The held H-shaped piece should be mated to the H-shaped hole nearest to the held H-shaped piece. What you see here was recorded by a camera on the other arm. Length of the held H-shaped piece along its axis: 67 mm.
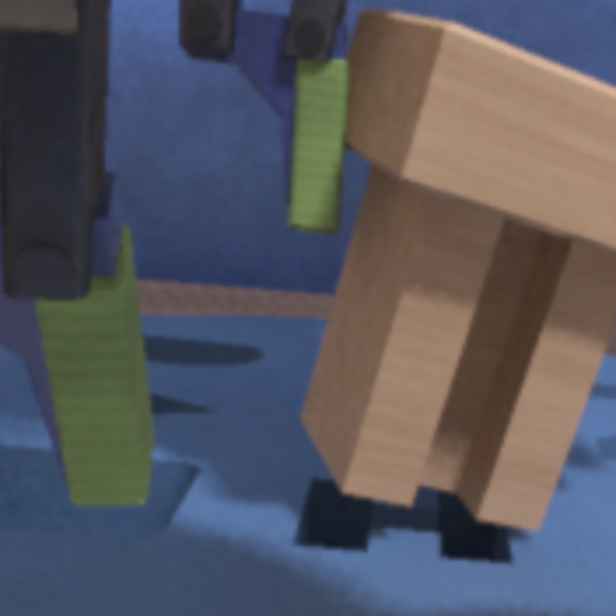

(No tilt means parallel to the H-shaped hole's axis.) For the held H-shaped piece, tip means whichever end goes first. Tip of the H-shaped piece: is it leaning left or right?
Left.
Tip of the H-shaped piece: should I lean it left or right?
Right.
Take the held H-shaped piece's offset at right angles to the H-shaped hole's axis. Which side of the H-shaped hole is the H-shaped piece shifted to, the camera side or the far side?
The far side, 5.3 mm.
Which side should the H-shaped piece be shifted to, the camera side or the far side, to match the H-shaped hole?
The camera side, 5.3 mm.
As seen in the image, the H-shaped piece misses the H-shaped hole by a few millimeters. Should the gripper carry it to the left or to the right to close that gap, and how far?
To the left, 1.0 mm
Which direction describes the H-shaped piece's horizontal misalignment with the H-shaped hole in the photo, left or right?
Right
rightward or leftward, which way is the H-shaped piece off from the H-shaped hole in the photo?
rightward
